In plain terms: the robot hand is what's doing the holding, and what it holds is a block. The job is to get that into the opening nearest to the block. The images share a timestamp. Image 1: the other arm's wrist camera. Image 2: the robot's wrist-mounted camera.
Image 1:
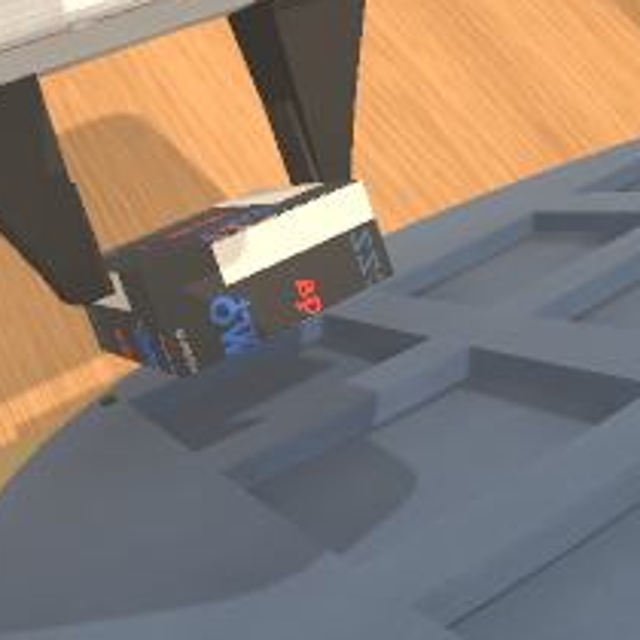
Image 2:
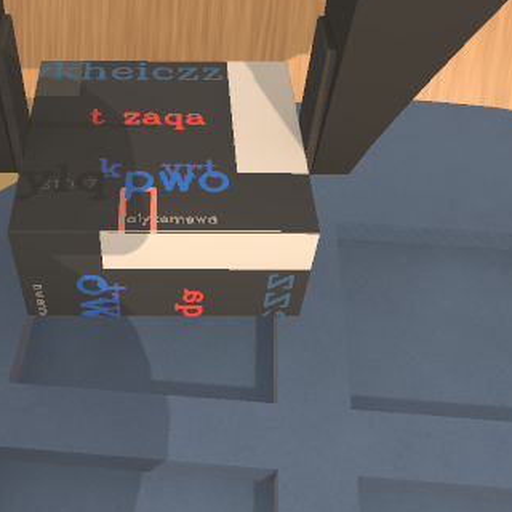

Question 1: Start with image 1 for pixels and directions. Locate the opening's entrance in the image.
[267, 373]

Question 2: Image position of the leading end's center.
[239, 316]

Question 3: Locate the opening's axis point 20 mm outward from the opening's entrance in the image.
[234, 283]

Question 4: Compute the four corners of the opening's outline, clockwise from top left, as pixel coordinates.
[125, 401], [322, 313], [431, 337], [194, 453]

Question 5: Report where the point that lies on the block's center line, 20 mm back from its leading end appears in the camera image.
[206, 227]

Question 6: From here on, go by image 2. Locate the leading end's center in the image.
[164, 223]

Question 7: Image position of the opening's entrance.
[155, 291]

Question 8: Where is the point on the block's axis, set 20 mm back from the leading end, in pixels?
[164, 137]

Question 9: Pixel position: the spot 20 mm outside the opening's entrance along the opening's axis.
[154, 218]

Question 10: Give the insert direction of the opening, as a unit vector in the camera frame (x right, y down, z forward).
[-0.01, 0.58, 0.81]

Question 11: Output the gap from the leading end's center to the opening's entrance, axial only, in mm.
11 mm

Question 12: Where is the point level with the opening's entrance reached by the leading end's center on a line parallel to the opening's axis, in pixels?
[163, 263]

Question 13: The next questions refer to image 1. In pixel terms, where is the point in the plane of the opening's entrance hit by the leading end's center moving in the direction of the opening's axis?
[258, 365]

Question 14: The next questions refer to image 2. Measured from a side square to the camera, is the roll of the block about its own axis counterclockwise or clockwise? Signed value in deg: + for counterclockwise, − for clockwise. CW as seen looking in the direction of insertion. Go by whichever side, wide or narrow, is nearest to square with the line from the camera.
0

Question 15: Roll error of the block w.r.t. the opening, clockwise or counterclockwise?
Counterclockwise

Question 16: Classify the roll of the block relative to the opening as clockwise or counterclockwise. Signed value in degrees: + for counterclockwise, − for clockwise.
5

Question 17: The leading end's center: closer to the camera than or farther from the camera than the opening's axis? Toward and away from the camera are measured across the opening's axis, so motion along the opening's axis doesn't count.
Farther

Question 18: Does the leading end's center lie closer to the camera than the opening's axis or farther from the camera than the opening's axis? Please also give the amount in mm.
Farther, 8 mm

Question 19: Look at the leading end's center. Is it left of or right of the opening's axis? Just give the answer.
Right

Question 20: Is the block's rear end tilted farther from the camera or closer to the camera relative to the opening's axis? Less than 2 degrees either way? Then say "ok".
ok
